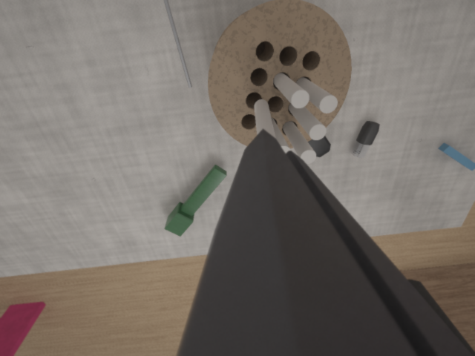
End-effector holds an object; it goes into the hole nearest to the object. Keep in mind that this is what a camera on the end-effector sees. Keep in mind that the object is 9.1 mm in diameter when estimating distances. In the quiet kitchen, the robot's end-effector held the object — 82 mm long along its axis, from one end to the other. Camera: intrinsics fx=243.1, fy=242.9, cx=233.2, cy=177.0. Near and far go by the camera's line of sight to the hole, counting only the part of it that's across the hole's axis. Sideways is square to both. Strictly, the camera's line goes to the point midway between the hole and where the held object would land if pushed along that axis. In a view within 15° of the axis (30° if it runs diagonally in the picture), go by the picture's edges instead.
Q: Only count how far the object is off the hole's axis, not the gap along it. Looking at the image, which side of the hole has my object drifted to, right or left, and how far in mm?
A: Right, 2.9 mm
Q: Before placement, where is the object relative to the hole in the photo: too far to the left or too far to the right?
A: It's too far to the right.
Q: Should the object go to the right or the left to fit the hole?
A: It should go to the left.
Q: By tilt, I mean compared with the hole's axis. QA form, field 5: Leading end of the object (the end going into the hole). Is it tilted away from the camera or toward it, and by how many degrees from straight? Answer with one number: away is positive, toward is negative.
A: -3°
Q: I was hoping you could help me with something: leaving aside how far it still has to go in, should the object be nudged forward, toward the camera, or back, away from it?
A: forward
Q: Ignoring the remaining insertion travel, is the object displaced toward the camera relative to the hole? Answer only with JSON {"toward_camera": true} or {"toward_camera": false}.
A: {"toward_camera": false}
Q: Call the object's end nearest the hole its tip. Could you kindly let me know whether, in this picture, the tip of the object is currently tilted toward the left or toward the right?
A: The tip is tilted toward the right.
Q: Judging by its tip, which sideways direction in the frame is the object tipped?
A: Right
